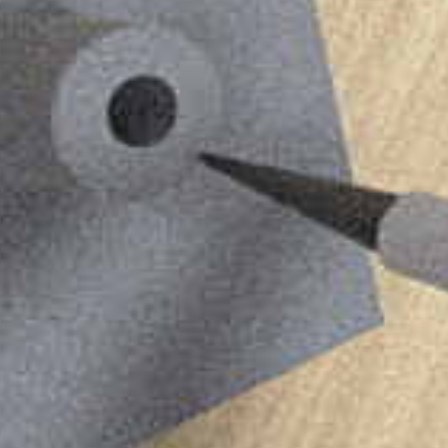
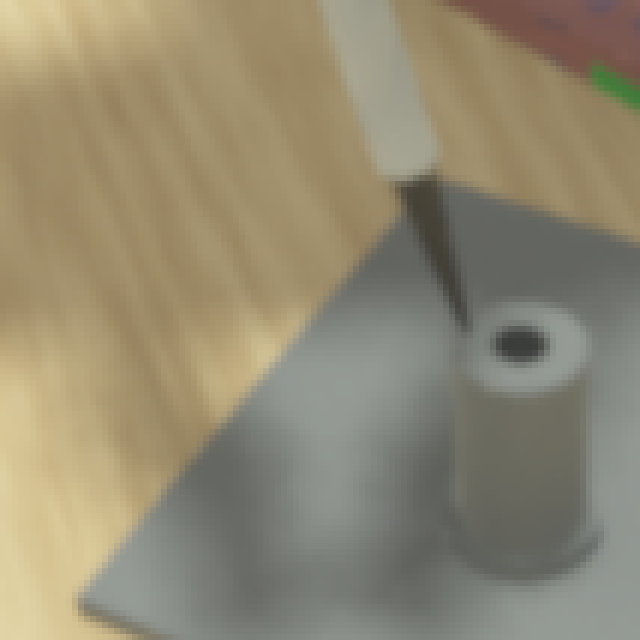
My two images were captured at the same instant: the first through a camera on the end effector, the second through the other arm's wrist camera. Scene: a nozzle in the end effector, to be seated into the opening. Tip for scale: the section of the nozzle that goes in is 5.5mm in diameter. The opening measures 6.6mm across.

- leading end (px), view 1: (203, 157)
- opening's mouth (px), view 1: (142, 111)
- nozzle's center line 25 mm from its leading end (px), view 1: (401, 228)
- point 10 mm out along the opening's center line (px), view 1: (201, 119)
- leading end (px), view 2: (466, 330)
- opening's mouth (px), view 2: (521, 344)
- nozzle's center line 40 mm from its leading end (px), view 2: (373, 57)
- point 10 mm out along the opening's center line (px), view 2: (520, 278)
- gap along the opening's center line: 2.5 mm
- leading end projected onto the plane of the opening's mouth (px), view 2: (466, 347)
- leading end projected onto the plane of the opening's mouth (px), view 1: (189, 155)
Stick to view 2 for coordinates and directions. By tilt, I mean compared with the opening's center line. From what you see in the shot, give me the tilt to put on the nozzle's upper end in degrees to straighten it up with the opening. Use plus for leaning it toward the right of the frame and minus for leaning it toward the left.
13°
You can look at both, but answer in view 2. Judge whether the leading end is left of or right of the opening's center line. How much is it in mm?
left, 6.2 mm
